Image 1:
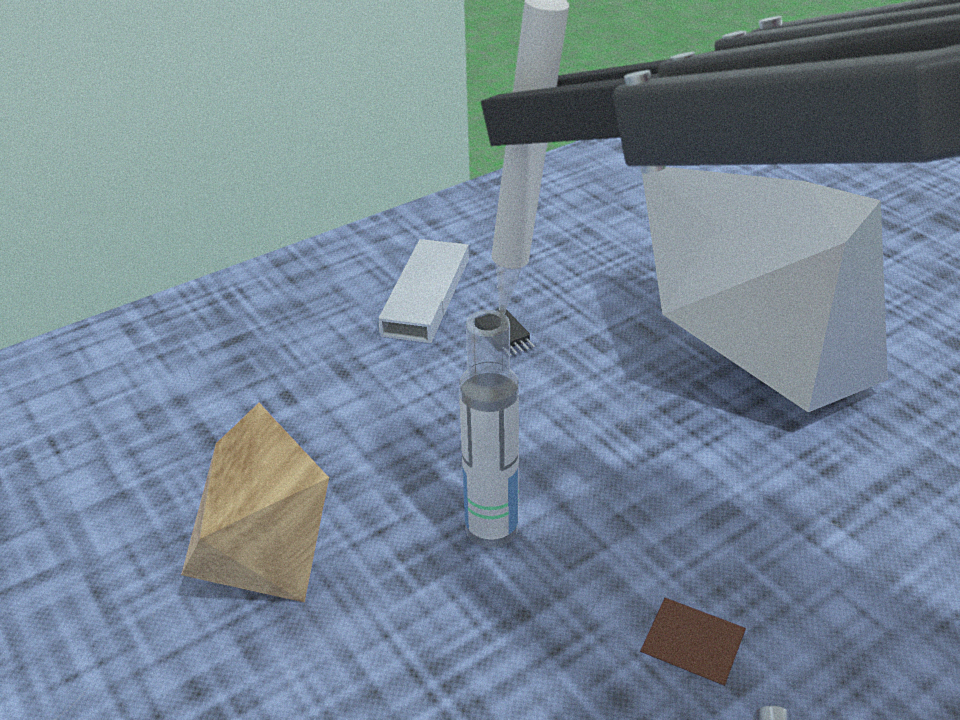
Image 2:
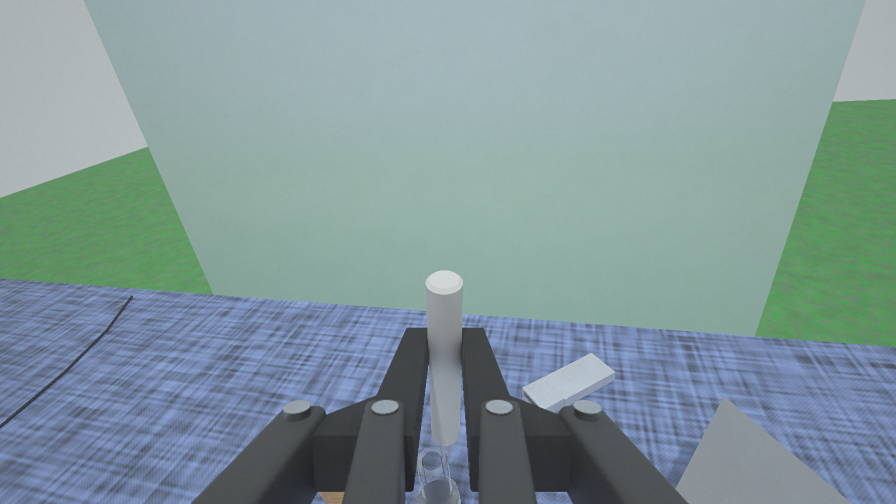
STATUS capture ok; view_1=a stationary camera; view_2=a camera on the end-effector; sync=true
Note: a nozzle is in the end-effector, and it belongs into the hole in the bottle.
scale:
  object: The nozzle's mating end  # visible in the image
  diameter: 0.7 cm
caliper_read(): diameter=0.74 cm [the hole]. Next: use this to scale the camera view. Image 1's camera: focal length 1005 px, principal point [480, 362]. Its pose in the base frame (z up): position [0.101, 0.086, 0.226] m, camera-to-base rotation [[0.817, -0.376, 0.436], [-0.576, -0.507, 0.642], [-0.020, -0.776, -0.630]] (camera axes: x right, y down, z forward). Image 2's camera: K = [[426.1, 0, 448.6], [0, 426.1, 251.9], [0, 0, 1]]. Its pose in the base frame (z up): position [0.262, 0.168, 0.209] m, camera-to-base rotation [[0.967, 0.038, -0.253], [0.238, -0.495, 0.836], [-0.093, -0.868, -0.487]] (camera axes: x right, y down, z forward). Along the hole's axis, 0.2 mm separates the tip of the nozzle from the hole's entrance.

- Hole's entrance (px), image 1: [487, 321]
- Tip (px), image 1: [502, 313]
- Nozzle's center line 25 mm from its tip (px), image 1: [514, 230]
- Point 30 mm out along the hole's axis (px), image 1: [485, 221]
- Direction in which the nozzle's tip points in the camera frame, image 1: [-0.10, 0.78, 0.62]
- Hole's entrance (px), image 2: [431, 460]
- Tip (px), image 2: [445, 461]
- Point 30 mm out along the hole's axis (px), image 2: [421, 402]
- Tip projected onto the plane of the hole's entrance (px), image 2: [445, 461]
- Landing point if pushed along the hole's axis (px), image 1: [502, 313]

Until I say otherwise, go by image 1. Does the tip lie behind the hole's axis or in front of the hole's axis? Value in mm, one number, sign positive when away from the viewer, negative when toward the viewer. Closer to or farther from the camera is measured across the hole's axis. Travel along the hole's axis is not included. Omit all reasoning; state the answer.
3.4

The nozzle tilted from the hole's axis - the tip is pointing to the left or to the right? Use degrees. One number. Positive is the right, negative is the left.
-7

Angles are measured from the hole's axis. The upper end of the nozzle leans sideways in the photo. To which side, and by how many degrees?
Right, 7°

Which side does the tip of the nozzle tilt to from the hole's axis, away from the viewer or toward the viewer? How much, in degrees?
Toward, 1 deg
